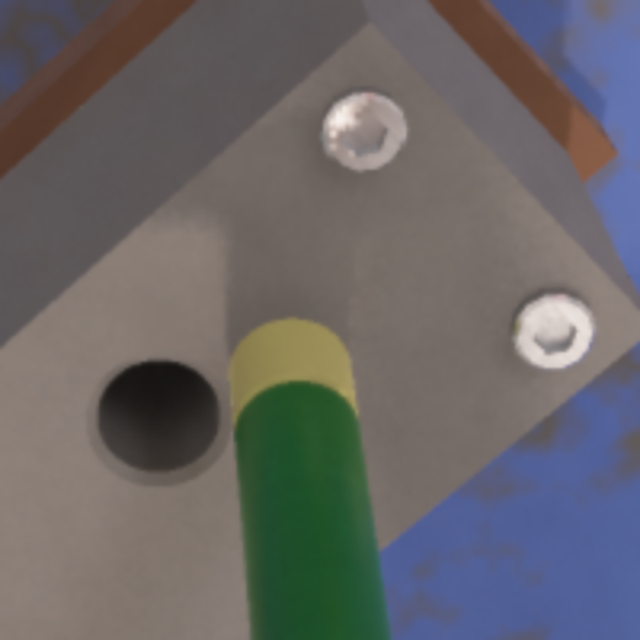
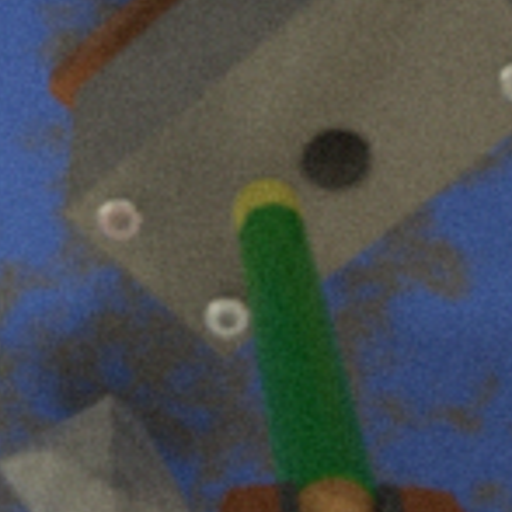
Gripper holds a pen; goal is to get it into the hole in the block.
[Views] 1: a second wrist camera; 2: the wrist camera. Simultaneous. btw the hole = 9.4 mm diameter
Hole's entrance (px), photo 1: (159, 421)
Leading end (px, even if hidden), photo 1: (289, 364)
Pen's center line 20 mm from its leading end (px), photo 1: (306, 518)
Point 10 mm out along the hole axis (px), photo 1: (163, 479)
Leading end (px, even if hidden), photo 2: (266, 208)
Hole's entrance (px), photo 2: (337, 163)
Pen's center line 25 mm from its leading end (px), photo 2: (282, 284)
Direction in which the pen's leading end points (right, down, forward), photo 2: [-0.02, -0.28, 0.96]
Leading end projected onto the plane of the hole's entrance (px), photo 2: (265, 200)
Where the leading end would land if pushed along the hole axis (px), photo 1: (286, 352)
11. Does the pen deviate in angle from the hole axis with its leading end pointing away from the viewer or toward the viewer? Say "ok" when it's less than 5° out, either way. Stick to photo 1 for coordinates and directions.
Toward
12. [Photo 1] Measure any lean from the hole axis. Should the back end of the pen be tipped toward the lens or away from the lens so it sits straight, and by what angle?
Toward the lens, 7.9°
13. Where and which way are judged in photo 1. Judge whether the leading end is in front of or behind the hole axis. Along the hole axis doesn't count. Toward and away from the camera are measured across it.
In front
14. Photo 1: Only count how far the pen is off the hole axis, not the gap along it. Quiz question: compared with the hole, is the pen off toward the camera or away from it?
Toward it
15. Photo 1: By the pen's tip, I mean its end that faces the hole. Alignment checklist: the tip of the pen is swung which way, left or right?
right
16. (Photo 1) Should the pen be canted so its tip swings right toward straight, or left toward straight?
Left
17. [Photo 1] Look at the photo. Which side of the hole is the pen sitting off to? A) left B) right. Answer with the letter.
B
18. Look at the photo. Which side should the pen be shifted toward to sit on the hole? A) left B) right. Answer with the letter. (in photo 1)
A
